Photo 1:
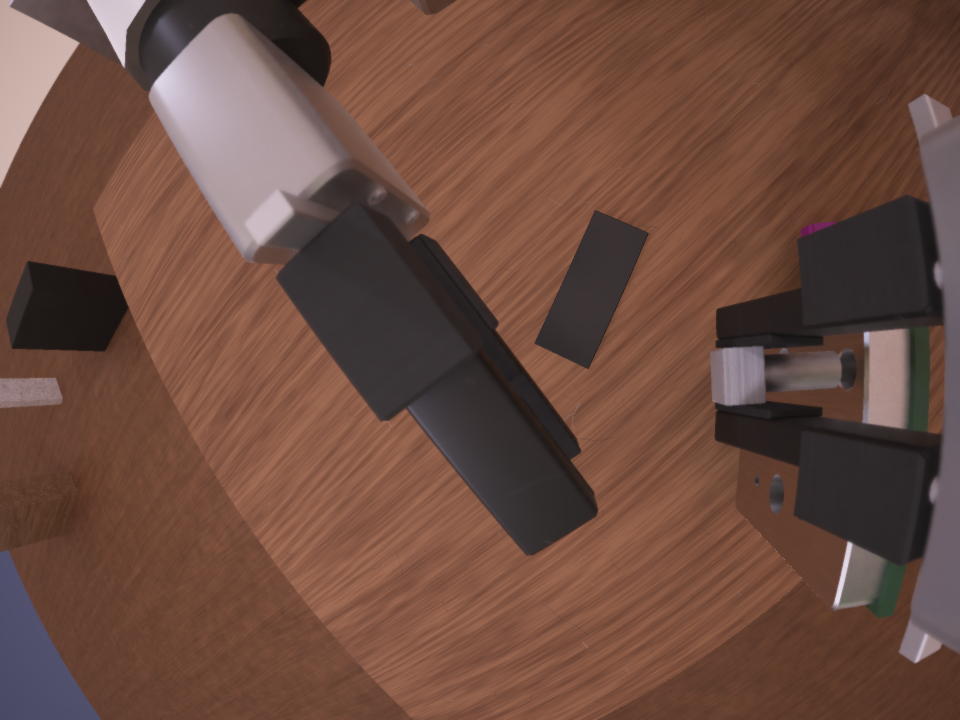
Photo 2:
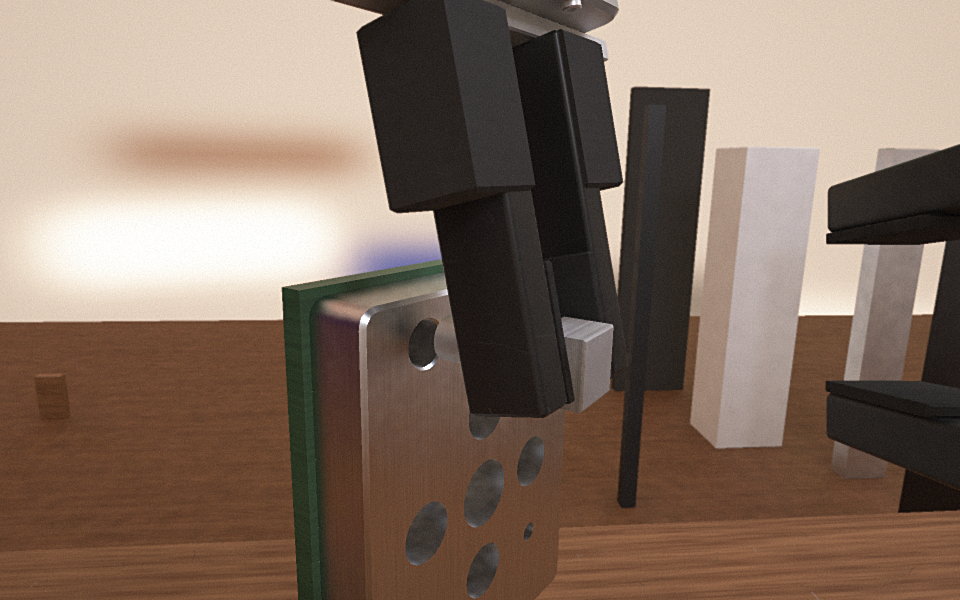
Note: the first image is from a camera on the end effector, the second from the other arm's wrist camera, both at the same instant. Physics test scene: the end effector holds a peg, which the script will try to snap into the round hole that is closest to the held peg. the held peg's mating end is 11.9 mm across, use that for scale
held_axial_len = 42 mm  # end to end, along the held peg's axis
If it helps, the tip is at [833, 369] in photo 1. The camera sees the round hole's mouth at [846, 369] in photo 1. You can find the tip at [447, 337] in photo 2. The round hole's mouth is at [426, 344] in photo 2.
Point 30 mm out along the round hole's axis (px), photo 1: [770, 369]
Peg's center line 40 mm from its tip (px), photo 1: [724, 376]
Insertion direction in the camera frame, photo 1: [0.97, 0.00, -0.24]
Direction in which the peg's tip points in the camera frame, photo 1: [0.97, -0.05, -0.24]
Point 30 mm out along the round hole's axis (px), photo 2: [519, 366]
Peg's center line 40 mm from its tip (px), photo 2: [588, 365]
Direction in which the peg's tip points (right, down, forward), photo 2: [-0.84, -0.13, 0.53]
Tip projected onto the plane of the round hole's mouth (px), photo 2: [426, 332]
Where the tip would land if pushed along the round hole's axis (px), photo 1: [850, 369]
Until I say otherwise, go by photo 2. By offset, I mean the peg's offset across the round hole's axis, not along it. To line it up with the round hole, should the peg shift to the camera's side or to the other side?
the other side
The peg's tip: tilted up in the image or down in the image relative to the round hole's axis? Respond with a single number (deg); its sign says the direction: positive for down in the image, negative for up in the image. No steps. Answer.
+1
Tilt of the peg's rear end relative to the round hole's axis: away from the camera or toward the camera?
Away
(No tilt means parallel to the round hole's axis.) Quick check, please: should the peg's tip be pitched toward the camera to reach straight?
No
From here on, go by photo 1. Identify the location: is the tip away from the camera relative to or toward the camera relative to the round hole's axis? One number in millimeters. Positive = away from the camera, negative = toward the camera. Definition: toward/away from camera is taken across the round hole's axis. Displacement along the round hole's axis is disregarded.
-3
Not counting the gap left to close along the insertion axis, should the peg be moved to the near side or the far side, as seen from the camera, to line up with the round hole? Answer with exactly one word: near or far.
far
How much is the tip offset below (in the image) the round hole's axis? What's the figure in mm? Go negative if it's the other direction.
0
